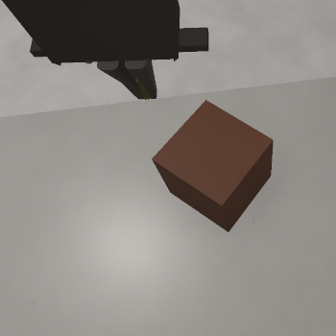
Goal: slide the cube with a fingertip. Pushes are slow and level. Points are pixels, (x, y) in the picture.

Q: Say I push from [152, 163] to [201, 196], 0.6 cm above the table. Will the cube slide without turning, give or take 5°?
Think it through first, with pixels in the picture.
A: In the picture, it goes mostly right.
The center of mass is at [217, 168]. Projected to the push's height, it's at [220, 181].
The push's line passes below the center of mass.
Pushing right, below the center of mass, turns it counterclockwise.
Answer: No
